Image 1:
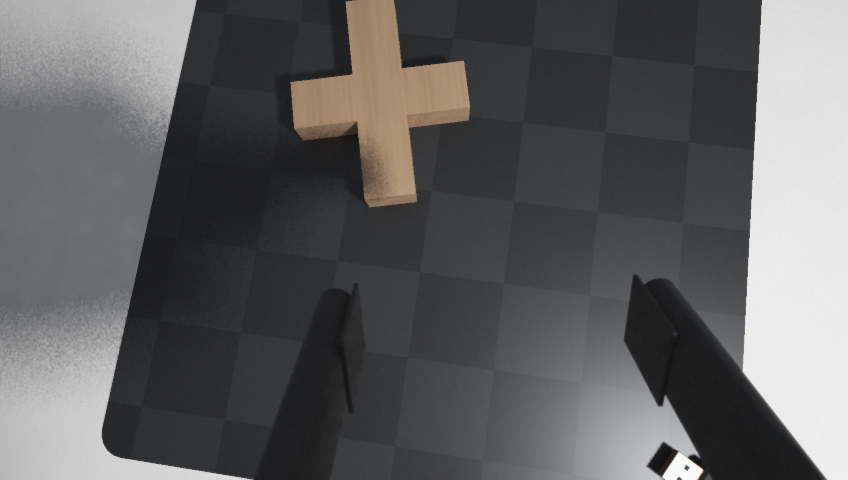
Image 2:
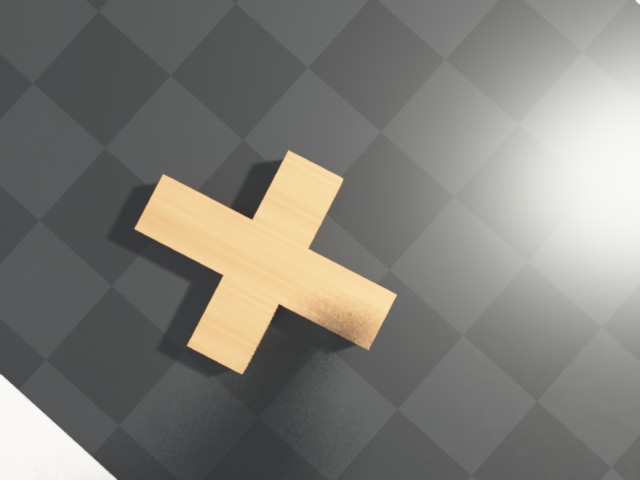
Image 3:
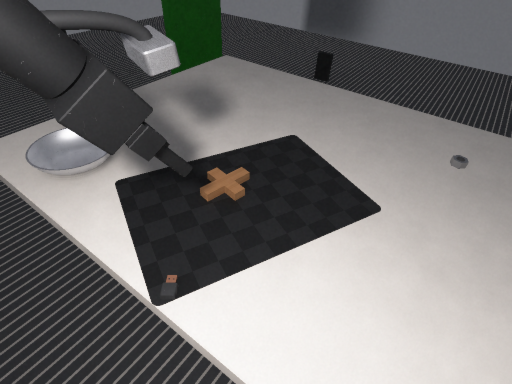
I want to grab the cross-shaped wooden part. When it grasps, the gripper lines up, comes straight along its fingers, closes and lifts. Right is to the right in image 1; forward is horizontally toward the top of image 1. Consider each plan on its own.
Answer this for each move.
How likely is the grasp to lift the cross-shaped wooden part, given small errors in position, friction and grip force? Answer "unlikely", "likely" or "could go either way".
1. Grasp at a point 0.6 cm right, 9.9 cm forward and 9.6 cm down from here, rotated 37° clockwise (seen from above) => unlikely
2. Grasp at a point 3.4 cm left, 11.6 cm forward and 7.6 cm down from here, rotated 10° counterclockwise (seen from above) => unlikely
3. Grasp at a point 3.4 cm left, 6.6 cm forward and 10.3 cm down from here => likely
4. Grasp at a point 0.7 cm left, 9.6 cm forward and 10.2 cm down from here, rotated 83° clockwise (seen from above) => likely
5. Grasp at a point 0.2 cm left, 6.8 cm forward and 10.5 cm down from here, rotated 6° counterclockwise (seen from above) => unlikely
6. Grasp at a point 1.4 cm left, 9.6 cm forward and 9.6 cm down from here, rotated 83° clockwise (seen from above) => could go either way
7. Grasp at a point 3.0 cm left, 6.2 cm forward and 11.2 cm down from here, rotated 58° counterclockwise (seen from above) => unlikely
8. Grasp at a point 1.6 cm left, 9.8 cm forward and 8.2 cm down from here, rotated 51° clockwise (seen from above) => unlikely
